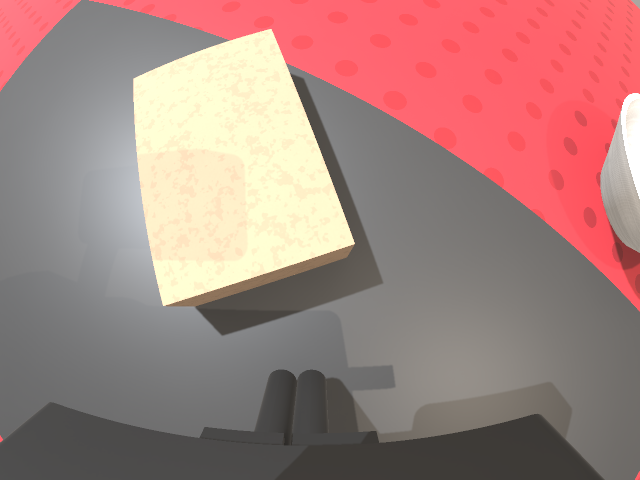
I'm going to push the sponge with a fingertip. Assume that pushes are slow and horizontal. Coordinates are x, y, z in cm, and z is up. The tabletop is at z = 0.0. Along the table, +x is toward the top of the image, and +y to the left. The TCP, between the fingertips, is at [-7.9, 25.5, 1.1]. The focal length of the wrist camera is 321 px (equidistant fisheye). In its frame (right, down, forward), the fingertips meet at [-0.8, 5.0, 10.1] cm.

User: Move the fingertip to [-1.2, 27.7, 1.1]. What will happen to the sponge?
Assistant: It slides along with almost no turn.
